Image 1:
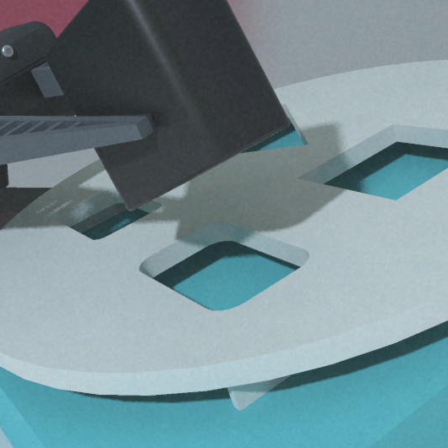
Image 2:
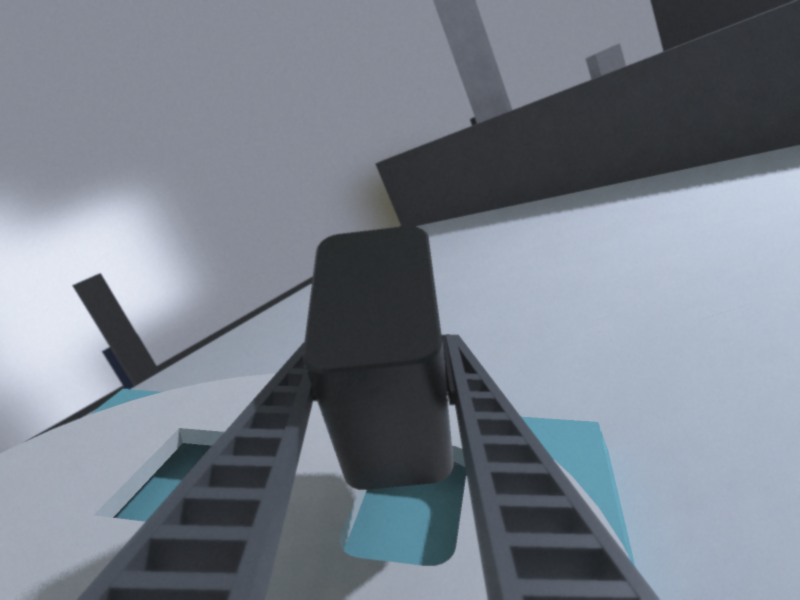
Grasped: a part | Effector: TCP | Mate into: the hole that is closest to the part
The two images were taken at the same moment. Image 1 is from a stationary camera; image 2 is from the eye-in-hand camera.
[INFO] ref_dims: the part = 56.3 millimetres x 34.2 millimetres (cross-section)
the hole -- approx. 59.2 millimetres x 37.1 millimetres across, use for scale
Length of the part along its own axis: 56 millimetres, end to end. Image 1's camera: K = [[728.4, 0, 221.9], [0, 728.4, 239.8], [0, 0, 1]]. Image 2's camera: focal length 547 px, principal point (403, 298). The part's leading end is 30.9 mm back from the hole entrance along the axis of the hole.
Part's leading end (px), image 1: (206, 170)
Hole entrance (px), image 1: (218, 261)
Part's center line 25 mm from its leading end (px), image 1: (166, 97)
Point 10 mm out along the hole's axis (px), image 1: (209, 234)
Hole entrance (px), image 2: (409, 494)
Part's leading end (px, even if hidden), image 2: (396, 411)
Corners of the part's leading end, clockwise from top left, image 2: (350, 356), (436, 346), (453, 480), (345, 490)
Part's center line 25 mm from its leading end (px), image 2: (386, 362)
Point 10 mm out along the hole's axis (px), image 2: (408, 470)
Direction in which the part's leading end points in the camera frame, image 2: [0.11, 0.74, 0.67]
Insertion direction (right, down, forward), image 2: [0.05, 0.93, 0.36]
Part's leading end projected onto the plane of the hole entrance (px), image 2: (400, 485)
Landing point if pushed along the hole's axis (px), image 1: (235, 258)
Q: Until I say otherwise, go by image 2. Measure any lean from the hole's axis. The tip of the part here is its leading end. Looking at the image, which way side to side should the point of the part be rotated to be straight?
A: Left
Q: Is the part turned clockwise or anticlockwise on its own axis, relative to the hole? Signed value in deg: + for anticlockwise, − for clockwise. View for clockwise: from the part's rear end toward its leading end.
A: 12
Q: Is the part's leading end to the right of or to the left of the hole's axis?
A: Left
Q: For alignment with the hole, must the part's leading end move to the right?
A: Yes
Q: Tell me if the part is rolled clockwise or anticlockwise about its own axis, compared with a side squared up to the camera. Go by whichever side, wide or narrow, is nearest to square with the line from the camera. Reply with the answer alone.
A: Clockwise
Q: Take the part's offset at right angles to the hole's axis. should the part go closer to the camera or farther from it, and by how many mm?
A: closer to the camera, 4.9 mm
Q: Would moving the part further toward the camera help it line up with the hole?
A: Yes
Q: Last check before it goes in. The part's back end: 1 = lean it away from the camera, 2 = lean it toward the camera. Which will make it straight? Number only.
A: 1
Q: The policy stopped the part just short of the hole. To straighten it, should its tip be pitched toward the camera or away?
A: Its tip should be pitched toward the camera.
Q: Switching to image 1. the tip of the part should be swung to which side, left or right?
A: left
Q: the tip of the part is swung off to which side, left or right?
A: right
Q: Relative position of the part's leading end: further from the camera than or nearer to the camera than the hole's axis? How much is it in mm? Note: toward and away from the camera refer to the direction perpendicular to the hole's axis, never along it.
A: 1.9 mm nearer
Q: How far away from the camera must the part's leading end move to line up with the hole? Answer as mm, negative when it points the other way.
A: 1.9
